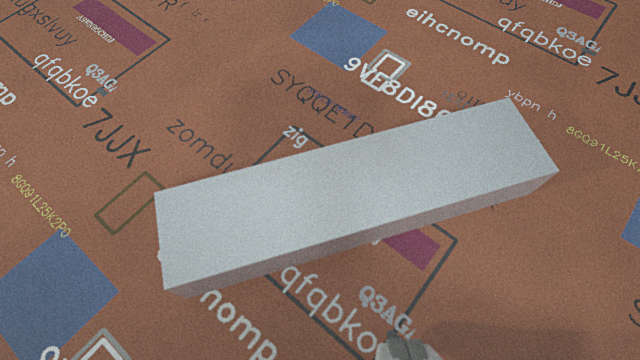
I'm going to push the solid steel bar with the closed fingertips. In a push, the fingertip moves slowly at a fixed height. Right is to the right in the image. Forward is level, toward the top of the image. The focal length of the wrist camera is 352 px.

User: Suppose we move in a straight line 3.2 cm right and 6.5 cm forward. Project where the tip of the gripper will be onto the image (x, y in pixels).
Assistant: (469, 159)

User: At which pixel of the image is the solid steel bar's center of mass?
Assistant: (355, 193)

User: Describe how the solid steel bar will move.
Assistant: It slides, and turns counterclockwise by about 15° (seen from above).
